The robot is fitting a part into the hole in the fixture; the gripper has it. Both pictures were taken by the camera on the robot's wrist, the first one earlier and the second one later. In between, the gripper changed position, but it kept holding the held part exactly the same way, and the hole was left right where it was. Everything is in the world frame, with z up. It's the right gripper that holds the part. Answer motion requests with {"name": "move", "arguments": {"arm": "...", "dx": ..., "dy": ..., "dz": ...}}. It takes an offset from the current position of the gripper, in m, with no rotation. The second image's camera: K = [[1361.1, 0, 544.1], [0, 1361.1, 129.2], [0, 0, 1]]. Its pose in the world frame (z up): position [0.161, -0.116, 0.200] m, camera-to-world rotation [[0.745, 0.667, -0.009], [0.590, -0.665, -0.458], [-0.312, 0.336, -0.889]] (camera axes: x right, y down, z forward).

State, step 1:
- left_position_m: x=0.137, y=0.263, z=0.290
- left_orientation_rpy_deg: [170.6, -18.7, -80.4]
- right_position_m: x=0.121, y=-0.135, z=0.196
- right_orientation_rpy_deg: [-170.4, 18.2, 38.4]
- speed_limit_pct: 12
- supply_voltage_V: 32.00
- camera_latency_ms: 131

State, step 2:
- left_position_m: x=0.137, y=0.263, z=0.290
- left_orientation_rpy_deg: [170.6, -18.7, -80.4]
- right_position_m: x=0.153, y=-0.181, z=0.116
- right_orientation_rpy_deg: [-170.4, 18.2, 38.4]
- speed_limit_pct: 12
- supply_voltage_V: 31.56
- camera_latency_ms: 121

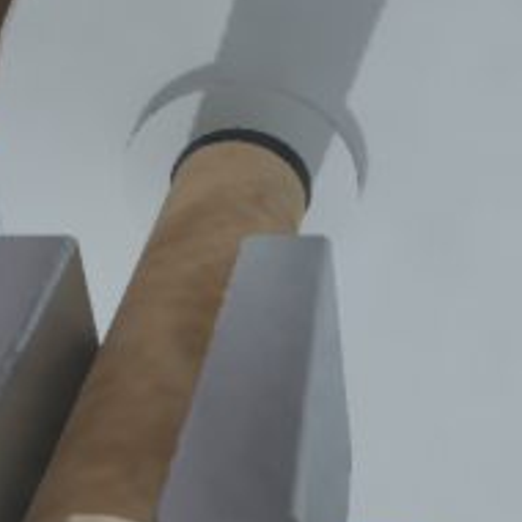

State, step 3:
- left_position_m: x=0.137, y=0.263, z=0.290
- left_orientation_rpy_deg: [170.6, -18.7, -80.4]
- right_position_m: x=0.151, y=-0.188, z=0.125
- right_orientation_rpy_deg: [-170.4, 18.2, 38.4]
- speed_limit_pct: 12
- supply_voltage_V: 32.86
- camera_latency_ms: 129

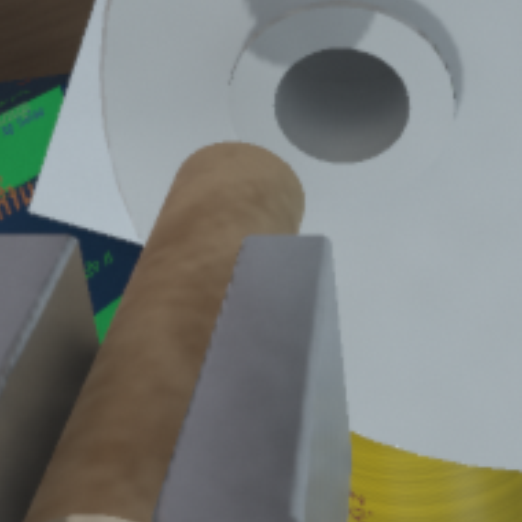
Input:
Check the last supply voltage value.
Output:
32.86 V

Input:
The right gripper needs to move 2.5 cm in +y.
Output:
{"name": "move", "arguments": {"arm": "right", "dx": 0.000, "dy": 0.025, "dz": 0.000}}

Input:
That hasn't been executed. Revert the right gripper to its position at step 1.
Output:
{"name": "move", "arguments": {"arm": "right", "dx": -0.030, "dy": 0.053, "dz": 0.071}}
